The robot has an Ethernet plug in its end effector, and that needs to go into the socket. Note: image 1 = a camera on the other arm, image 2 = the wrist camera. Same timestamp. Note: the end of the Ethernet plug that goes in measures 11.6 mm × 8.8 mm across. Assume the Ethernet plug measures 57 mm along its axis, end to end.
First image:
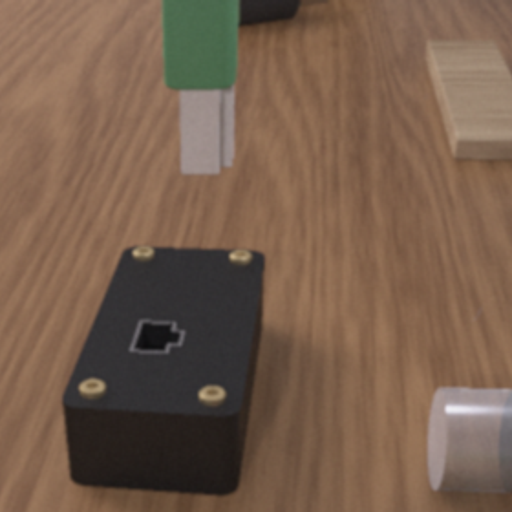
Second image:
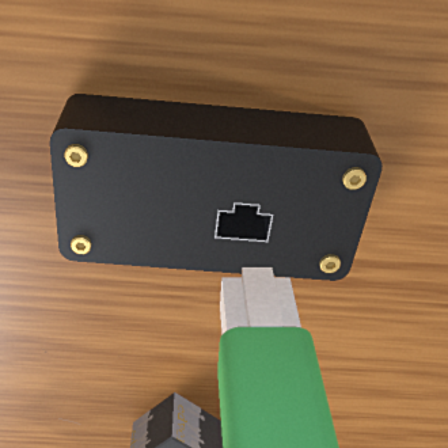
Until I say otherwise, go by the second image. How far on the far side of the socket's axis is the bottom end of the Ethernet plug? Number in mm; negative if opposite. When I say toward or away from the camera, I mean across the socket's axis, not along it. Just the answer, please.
-9.8
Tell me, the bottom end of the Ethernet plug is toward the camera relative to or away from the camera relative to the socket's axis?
toward
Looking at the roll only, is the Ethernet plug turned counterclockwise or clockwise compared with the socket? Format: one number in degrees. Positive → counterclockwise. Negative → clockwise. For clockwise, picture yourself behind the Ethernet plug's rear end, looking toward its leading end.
3.4
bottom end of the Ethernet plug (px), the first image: [202, 161]
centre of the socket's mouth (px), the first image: [153, 336]
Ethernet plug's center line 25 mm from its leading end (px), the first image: [200, 14]
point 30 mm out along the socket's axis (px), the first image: [148, 194]
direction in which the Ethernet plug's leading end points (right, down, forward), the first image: [0.04, 0.76, 0.65]
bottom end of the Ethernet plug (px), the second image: [254, 291]
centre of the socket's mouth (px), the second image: [243, 226]
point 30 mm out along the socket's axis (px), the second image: [250, 312]
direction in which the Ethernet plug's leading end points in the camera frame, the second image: [-0.02, -0.67, 0.74]
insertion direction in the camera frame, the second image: [0.02, -0.67, 0.74]
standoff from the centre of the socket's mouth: 35.9 mm
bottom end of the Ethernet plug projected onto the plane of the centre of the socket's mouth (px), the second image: [244, 187]
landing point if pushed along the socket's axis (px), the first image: [202, 336]
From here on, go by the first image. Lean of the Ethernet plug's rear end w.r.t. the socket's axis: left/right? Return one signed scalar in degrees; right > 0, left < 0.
-0.5
